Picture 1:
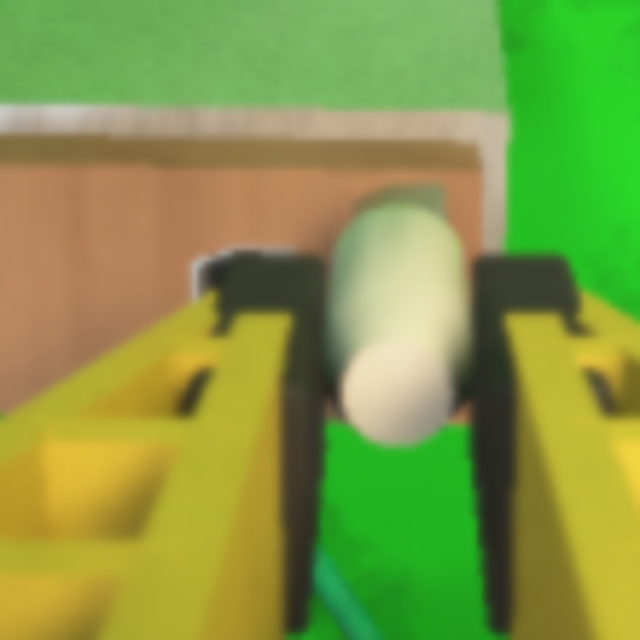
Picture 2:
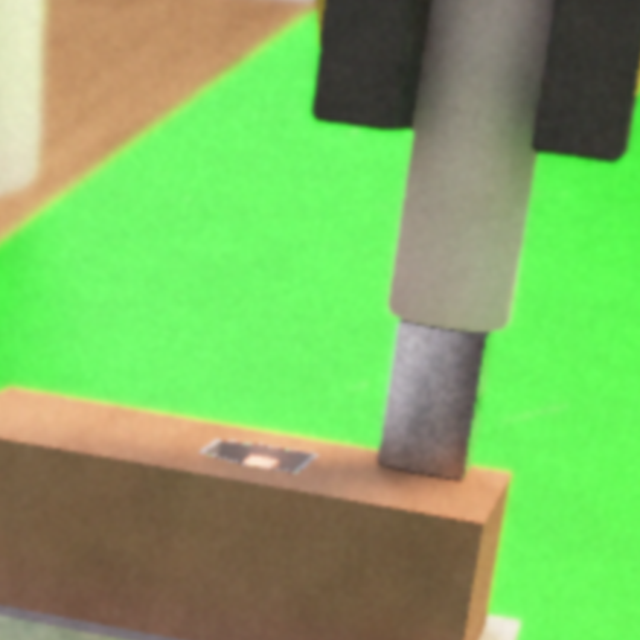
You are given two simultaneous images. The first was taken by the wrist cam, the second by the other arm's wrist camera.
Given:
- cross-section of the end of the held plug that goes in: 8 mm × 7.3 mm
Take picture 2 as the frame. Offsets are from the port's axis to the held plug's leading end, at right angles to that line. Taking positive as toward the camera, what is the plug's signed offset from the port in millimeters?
-4.1 mm
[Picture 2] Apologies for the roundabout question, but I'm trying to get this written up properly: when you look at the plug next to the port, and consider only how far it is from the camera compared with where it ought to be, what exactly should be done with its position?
Move it closer to the camera
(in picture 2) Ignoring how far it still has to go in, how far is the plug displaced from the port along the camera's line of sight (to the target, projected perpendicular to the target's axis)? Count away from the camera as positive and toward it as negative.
+4.1 mm
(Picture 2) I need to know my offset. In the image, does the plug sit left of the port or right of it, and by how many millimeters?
Right of it, 13.5 mm
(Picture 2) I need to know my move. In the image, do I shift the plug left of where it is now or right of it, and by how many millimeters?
Left of it, 13.5 mm
